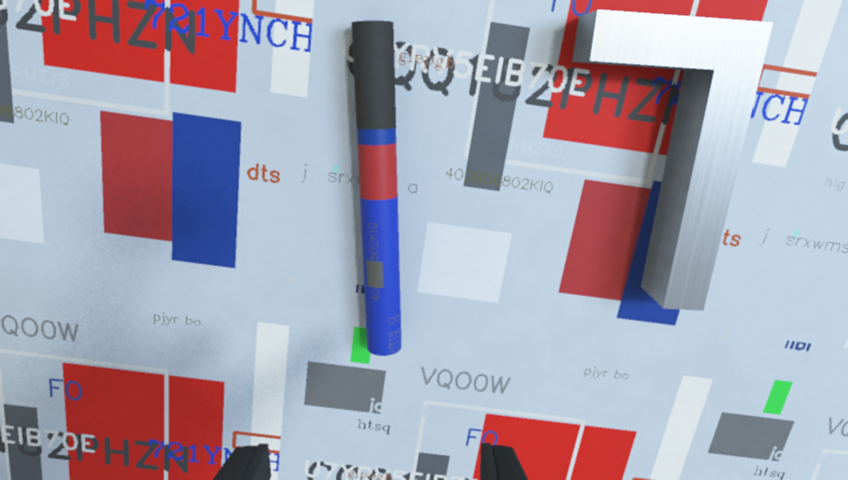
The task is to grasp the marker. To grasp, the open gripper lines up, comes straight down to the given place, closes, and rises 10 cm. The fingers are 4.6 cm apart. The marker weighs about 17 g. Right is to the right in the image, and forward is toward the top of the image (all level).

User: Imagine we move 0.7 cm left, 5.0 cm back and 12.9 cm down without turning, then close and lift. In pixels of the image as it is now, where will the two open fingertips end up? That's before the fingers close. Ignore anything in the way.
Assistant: [336, 361] and [433, 361]

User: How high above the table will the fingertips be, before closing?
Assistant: 0.5 cm

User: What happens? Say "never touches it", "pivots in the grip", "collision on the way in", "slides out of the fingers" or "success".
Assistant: never touches it

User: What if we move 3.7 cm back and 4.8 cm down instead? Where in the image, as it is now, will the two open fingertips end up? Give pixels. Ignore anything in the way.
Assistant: [319, 452] and [461, 452]

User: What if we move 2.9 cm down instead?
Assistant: [299, 384] and [468, 384]

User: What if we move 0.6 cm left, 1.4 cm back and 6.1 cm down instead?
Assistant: [304, 369] and [442, 369]
